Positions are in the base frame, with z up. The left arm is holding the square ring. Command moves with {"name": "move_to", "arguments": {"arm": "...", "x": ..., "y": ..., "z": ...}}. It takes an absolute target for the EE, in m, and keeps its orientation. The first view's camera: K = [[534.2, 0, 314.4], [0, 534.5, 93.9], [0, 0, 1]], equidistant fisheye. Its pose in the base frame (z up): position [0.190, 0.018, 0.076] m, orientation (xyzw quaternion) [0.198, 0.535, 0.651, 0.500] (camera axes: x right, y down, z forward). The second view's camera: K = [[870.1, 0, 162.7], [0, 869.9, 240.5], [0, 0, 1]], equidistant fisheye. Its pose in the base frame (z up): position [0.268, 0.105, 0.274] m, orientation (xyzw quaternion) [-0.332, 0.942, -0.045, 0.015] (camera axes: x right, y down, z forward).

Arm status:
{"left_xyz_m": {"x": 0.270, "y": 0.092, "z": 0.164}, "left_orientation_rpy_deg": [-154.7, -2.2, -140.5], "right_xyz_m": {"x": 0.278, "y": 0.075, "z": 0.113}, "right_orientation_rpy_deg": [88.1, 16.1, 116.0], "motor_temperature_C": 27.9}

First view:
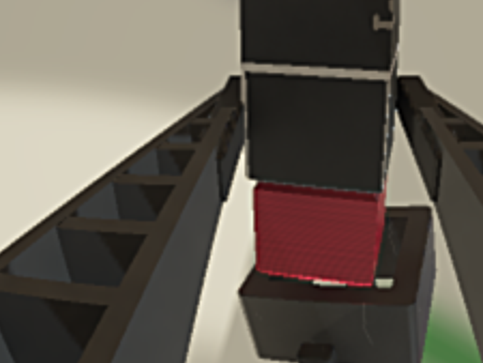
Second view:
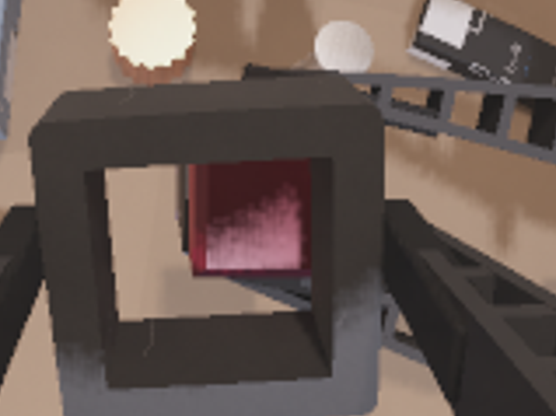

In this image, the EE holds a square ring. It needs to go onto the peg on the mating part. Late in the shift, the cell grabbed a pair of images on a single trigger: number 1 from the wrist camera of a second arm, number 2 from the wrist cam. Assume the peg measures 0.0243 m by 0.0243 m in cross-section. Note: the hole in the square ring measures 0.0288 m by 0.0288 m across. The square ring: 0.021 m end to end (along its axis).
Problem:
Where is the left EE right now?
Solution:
{"x": 0.270, "y": 0.092, "z": 0.164}
